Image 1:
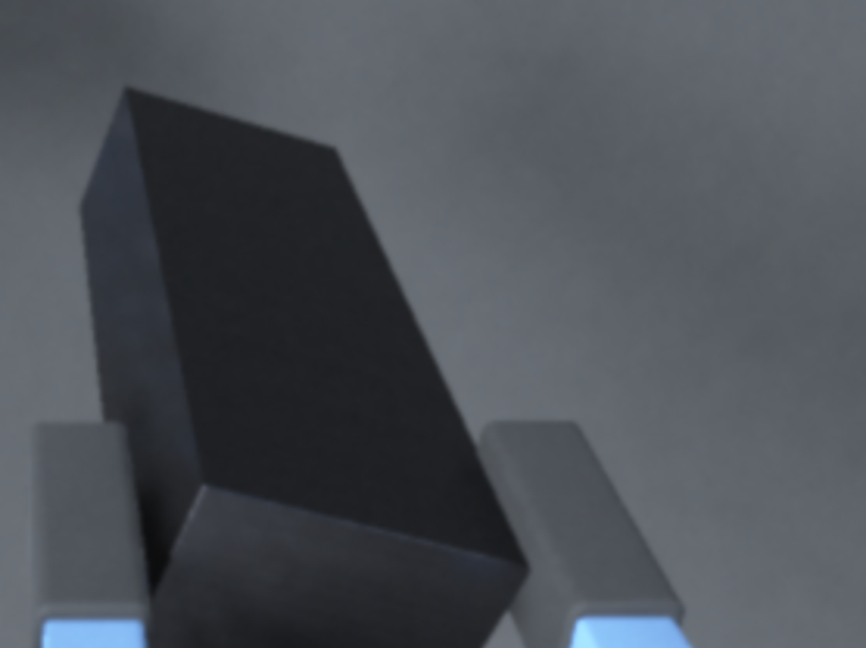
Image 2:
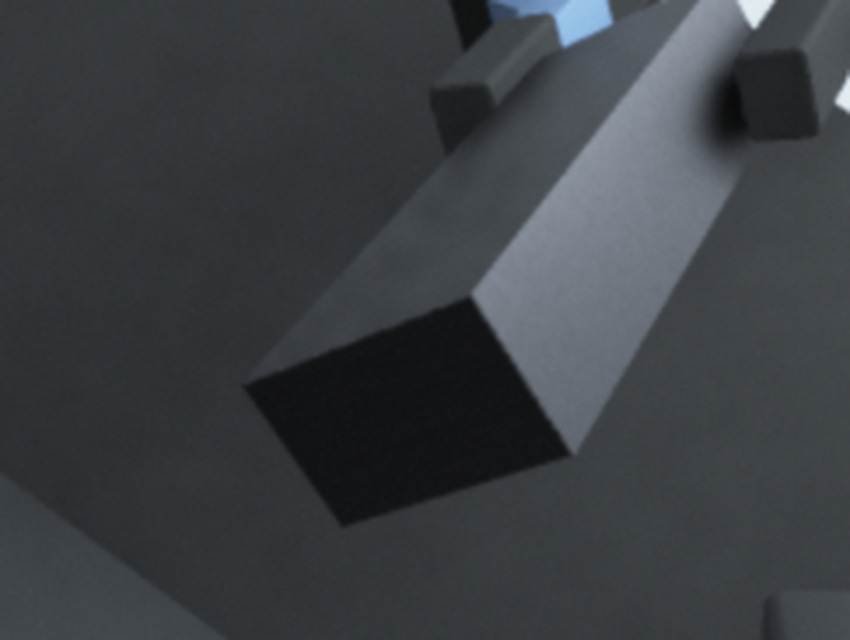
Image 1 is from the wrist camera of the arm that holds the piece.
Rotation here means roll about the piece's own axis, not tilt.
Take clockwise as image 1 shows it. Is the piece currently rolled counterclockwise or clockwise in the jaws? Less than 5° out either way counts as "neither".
Clockwise
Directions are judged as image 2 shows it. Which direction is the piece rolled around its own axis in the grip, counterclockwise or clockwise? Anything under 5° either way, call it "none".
Counterclockwise
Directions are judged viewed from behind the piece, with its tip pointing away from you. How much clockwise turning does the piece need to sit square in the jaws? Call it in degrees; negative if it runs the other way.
-17
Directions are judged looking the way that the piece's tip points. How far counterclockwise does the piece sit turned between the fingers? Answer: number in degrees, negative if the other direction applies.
-17
